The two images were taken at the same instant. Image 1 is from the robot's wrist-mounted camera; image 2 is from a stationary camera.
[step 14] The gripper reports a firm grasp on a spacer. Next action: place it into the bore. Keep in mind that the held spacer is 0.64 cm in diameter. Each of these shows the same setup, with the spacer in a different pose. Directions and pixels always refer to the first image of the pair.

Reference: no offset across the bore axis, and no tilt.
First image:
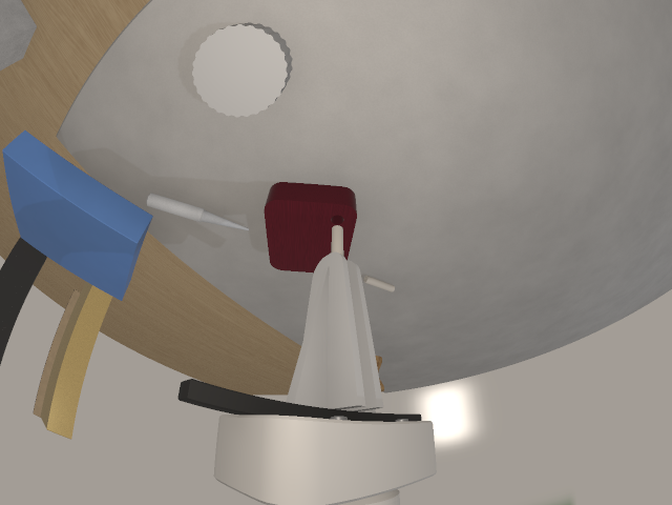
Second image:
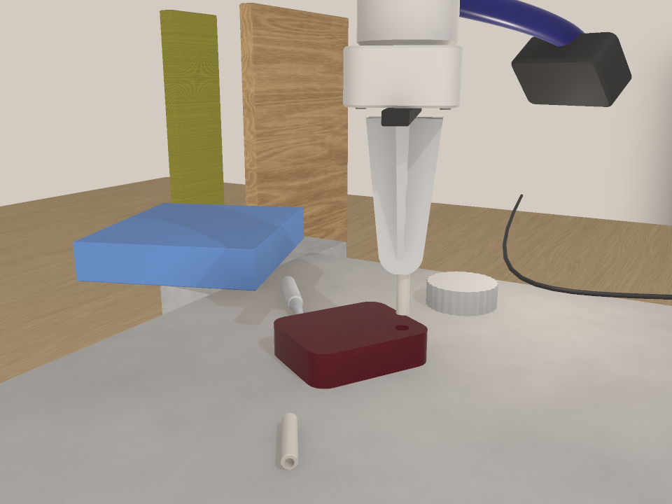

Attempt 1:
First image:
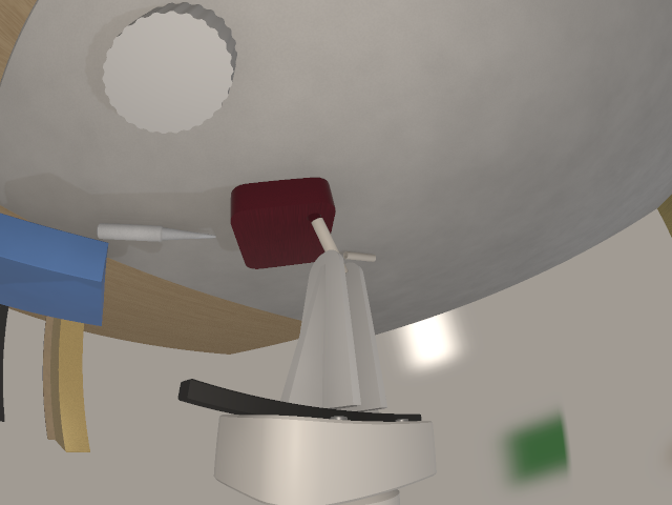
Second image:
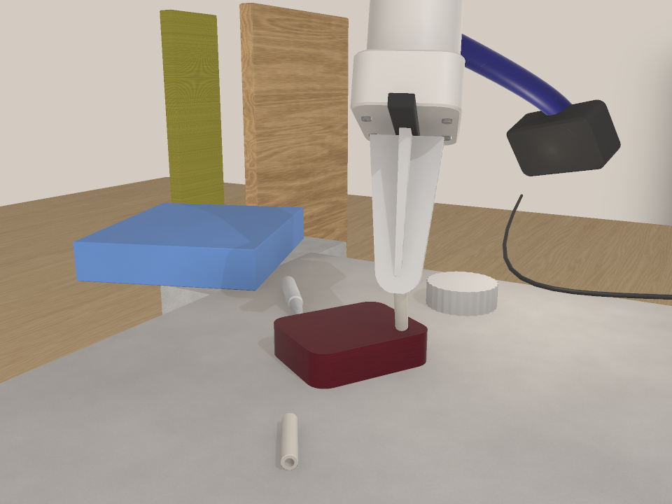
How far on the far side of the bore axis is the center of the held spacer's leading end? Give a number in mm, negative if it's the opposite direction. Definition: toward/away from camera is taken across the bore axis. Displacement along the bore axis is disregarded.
1.3

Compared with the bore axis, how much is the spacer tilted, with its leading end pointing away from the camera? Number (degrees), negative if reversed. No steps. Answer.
-19

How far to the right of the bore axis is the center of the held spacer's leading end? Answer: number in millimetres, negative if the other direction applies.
1.1
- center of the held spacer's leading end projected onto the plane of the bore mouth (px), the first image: (316, 218)

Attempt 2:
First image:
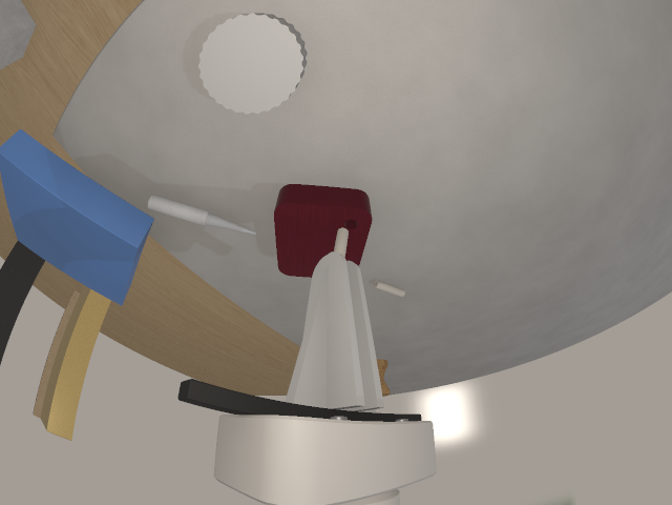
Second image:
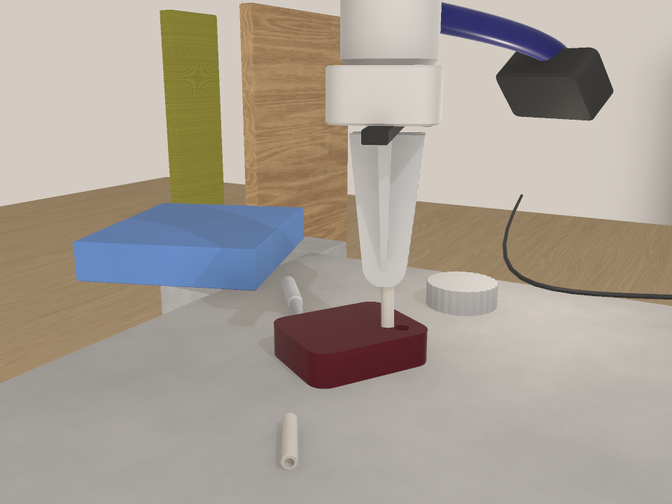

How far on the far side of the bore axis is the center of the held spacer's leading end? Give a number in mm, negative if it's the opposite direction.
5.3

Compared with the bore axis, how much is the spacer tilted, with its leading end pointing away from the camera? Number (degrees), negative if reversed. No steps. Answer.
5

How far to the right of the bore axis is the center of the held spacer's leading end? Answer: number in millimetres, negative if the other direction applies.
-4.7
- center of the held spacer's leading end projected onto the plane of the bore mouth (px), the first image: (343, 231)
